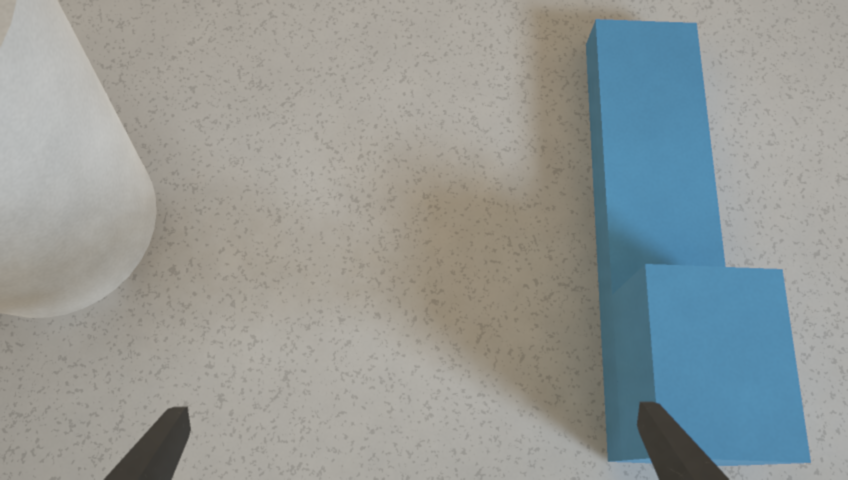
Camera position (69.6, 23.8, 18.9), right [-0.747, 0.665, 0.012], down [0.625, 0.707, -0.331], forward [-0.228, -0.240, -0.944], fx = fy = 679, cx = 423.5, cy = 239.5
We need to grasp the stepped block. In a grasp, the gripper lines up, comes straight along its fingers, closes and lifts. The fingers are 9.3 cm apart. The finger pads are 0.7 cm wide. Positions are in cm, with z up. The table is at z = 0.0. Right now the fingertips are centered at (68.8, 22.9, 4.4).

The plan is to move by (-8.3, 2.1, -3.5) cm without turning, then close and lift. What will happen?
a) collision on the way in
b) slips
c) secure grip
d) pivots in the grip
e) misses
c

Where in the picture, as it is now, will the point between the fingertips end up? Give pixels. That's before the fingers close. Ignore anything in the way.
(689, 281)

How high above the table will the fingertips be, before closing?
0.9 cm
